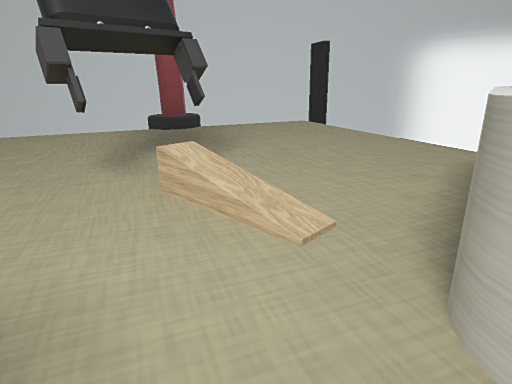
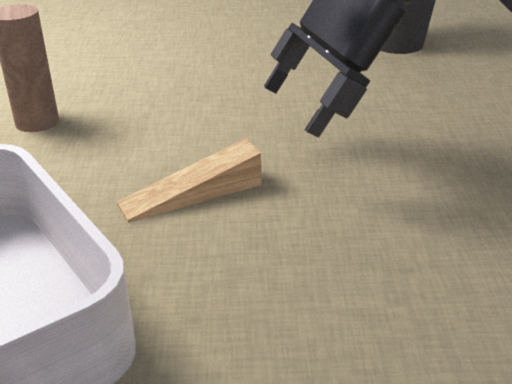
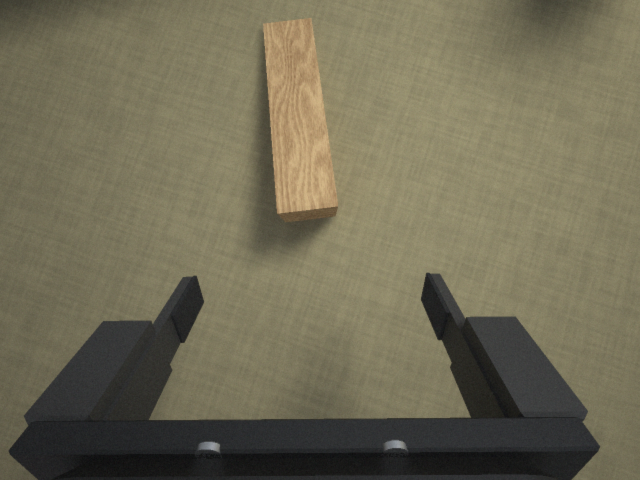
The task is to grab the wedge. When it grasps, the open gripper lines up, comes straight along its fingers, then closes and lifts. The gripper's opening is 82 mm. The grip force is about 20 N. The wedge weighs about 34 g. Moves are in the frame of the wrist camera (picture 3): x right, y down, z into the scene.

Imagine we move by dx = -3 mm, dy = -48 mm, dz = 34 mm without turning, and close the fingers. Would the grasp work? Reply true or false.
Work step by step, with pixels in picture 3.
Open fingertips: [223, 178] and [392, 176]
Their height above the table: 24 mm
Way in: clear.
The fingers overlap it by 11 mm from their tips.
Width at the pads: 29 mm
Once gripped, the pads press on it about 10° from head-on.
Weight: about 34 g
Center of mass: [300, 139]
The pads can hold that.
Answer: true

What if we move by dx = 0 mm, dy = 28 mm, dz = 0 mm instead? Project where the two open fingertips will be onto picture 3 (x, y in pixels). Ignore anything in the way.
[200, 364] and [423, 362]

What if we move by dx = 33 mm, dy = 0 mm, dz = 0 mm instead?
[290, 288] and [513, 285]

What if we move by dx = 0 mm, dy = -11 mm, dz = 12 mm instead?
[212, 258] and [413, 255]

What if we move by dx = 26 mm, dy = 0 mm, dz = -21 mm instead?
[258, 299] and [534, 296]
